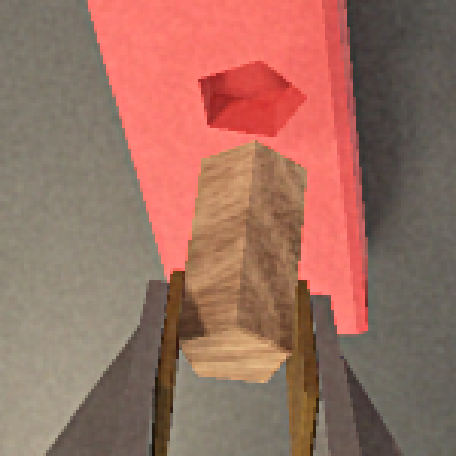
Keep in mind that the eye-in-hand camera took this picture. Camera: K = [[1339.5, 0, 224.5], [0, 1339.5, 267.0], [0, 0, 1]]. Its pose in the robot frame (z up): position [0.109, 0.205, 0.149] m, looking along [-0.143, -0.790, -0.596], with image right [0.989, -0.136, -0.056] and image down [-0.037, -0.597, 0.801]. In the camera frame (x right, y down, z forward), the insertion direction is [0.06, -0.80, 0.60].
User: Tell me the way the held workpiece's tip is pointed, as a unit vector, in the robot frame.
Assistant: [0.05, 0.06, -1.00]
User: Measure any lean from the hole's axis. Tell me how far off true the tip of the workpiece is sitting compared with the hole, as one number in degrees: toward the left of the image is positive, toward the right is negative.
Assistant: -2°
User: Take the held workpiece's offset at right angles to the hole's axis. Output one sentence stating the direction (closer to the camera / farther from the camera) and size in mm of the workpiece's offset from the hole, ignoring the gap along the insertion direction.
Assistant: The workpiece is 1 mm farther from the camera.
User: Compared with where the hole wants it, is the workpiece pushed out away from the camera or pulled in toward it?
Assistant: Pushed out
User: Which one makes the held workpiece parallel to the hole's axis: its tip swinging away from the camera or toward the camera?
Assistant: Away
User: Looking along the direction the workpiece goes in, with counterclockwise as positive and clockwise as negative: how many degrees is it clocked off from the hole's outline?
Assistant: 8°
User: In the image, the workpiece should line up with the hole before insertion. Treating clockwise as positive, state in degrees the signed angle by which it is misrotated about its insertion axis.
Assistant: -8°
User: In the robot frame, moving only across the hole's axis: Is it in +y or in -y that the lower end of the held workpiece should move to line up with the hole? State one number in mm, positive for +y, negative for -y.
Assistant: 1
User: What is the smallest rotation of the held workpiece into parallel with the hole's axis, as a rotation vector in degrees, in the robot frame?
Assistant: [-4, 3, 0]
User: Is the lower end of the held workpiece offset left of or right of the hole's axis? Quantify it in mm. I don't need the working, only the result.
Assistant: Right, 1 mm
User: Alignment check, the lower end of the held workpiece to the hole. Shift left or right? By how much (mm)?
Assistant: Left, 1 mm
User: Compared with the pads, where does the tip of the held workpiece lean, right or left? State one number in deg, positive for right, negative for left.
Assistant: 2
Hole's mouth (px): (249, 100)
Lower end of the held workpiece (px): (253, 172)
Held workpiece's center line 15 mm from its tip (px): (243, 264)
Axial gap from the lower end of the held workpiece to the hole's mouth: 12 mm
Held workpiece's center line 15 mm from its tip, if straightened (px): (248, 260)
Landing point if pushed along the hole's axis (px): (257, 106)
